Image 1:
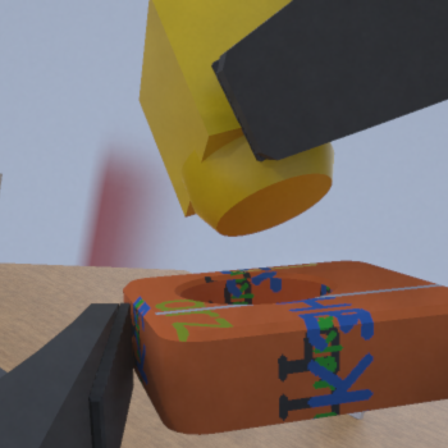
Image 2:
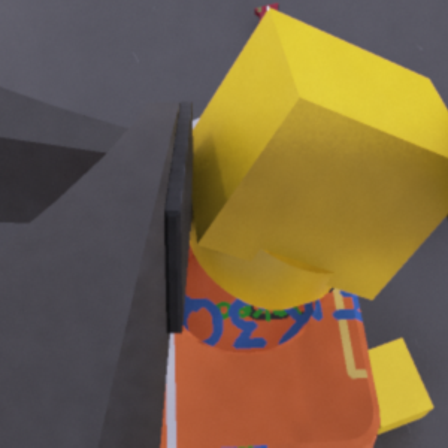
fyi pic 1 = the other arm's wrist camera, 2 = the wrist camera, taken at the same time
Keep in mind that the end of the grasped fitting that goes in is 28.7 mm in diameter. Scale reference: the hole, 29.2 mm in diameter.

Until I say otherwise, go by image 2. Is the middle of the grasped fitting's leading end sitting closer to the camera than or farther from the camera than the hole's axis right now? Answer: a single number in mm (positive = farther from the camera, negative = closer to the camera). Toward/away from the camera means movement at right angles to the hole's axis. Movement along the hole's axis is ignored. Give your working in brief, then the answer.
Image 2: leading end at [248, 254], hole at [243, 278]
Image 1: leading end at [274, 207], hole at [255, 286]
Let g be the gap along the axis, d the offset away from image 2's camera, and s the offset to the right in image 2
s ≈ 0.7 mm
In image 2 it looks 4.1 mm out along the axis: 0.52 g + 0.85 d = 4.1
In image 1 it looks 15.0 mm out along the axis: 0.98 g - 0.04 d + 0.19 s = 15.0
Solving: g = 15.0 mm, d = -4.3 mm
Answer: -4.3
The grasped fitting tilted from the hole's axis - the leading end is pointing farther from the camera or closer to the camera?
Closer
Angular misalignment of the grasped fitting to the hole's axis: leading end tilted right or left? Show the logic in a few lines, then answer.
Leading end at [248, 254]
30 mm back along its center line: [341, 128]
If it were straight, that would be at [253, 142]
The difference has a component of 91.3 px right
At about 6.57 px/mm, that's 91.3 / 6.57 = 13.9 mm
Its back end leans asin(13.9 / 30) = 28° that way, so its leading end points left
Answer: Left
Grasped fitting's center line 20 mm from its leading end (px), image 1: [235, 117]
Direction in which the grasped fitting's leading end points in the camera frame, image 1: [0.36, 0.91, -0.23]
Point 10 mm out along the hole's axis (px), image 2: [244, 249]
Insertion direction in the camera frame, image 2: [0.00, 0.70, 0.71]
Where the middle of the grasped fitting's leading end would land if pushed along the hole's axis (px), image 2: [245, 298]
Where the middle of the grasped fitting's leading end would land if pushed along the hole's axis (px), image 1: [276, 284]
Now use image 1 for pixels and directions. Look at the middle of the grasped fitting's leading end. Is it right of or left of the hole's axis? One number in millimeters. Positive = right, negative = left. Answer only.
4.0
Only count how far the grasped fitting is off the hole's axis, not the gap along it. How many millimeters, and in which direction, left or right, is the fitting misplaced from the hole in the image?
4.0 mm, right
